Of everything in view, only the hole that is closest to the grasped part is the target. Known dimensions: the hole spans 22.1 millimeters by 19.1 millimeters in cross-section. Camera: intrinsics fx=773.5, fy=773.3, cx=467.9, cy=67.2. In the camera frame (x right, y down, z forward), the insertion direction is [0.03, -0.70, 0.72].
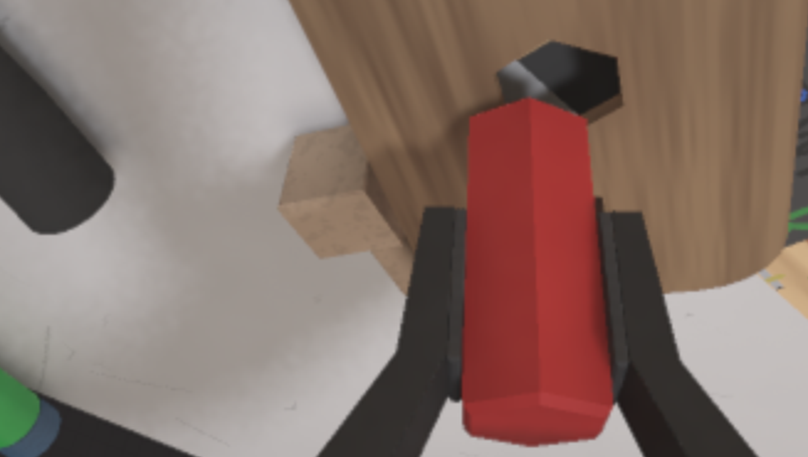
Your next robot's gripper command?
Swing the grasped part's rear end 6 degrees to the near side, pivoting on its tip. Roll it 13 degrees counterclockwise, as seen from its rear end. Move the grasped part 6 mm right and 8 mm to the near side. Then guide it straight in.
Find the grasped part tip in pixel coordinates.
(525, 131)
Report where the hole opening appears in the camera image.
(559, 90)
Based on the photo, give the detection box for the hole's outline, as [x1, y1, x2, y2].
[494, 41, 622, 133]
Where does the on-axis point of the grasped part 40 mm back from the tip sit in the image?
(533, 381)
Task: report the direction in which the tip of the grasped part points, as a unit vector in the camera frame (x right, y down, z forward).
[0.02, -0.77, 0.64]
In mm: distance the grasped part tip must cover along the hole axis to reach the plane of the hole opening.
1 mm
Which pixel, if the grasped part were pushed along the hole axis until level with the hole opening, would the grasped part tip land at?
(525, 126)
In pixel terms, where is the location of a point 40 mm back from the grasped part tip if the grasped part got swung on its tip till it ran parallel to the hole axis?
(531, 368)
